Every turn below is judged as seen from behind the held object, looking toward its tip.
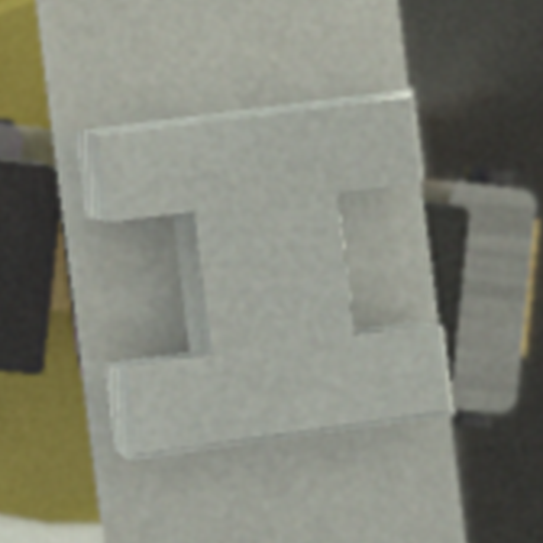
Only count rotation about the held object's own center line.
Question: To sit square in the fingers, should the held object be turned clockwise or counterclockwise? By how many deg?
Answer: 13° counterclockwise
